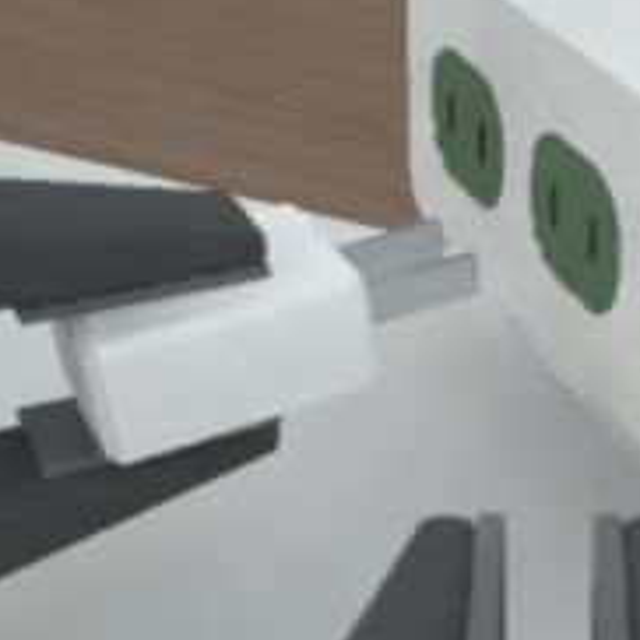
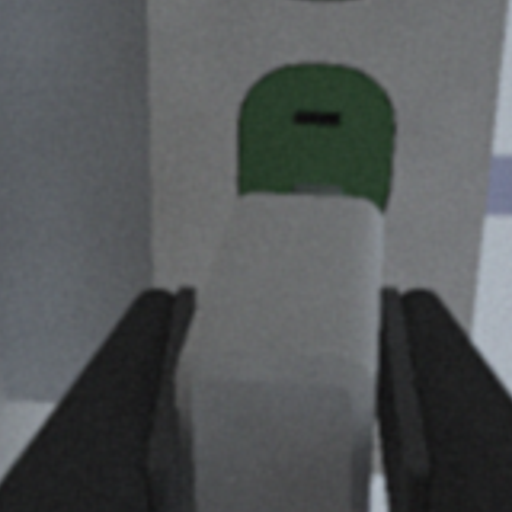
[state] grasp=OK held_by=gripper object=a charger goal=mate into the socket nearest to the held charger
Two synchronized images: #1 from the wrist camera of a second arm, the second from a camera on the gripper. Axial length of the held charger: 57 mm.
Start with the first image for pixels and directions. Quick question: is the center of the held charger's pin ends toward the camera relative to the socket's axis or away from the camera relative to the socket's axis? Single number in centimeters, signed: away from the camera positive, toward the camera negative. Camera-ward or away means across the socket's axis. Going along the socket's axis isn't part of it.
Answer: -0.23
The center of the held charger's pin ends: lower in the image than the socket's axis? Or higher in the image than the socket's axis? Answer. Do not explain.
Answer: Lower
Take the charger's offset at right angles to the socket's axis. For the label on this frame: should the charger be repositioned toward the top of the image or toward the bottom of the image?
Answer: Top
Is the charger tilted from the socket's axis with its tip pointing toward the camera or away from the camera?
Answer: Toward
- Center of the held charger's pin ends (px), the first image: (459, 254)
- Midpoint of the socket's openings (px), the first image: (572, 223)
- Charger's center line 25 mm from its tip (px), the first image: (297, 301)
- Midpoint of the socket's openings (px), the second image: (315, 156)
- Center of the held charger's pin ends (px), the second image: (317, 229)
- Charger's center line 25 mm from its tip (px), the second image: (301, 321)
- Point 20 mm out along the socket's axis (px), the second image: (318, 212)
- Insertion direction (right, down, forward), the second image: [0.00, -0.41, 0.91]
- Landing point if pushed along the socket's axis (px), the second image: (314, 172)
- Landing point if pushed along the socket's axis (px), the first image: (581, 230)
